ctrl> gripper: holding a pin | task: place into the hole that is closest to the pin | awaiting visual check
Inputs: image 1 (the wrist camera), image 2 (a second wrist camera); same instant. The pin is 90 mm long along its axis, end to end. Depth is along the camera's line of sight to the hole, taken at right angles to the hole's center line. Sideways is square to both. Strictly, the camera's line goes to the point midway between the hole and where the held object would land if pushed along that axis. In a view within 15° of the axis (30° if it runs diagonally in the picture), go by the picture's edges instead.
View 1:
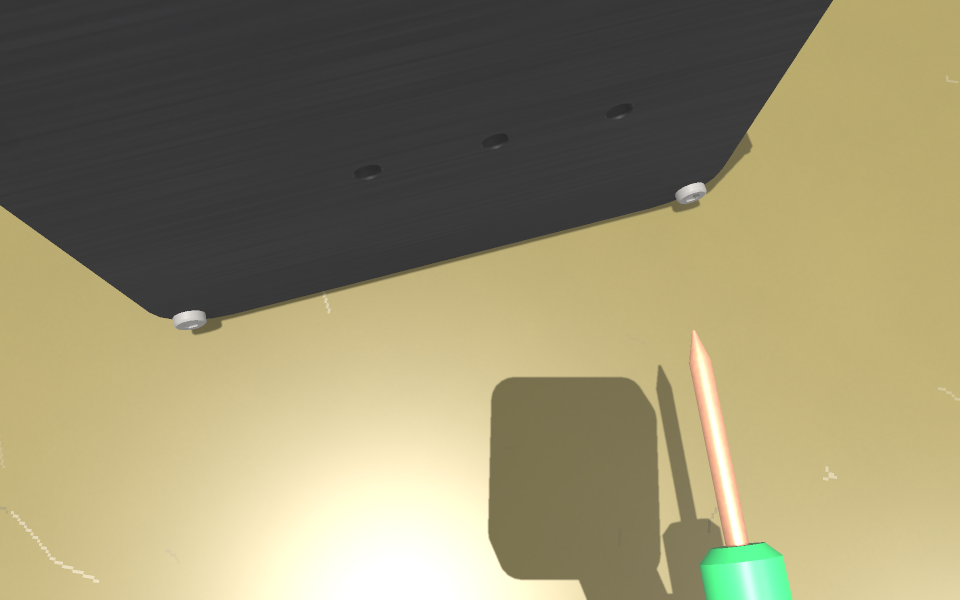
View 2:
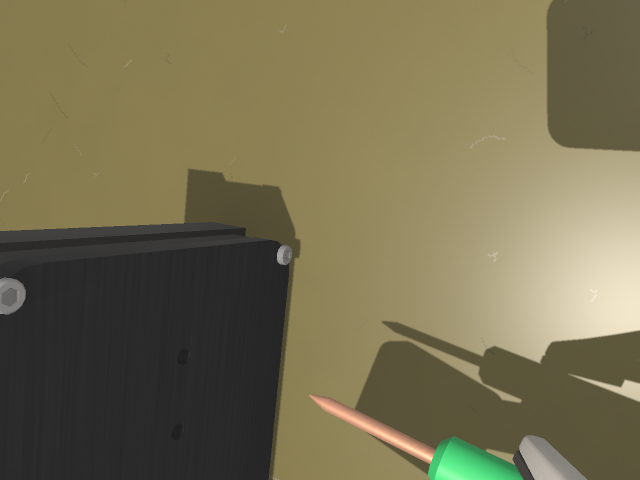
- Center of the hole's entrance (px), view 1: (619, 111)
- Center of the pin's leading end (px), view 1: (693, 330)
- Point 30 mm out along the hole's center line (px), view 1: (678, 273)
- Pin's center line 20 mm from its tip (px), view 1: (719, 457)
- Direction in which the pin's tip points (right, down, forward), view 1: [-0.12, -0.95, 0.29]
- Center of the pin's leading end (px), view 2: (309, 395)
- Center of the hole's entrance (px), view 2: (183, 356)
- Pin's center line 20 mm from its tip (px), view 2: (383, 431)
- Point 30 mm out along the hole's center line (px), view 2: (273, 387)
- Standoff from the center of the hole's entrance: 39 mm
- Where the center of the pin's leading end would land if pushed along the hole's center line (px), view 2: (189, 355)
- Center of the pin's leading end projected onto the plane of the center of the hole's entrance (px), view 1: (616, 118)
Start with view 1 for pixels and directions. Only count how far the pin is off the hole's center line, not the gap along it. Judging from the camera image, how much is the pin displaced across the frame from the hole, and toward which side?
1 mm toward the left
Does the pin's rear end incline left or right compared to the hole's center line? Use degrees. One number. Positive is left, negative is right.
8
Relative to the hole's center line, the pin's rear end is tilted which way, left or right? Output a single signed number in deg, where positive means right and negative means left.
-8
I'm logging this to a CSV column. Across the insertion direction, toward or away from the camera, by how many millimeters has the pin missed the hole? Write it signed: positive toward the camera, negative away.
-2
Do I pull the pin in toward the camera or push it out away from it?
Pull it in toward the camera, 2 mm.
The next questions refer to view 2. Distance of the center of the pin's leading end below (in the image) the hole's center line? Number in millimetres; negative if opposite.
-1
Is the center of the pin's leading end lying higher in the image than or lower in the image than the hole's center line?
Higher
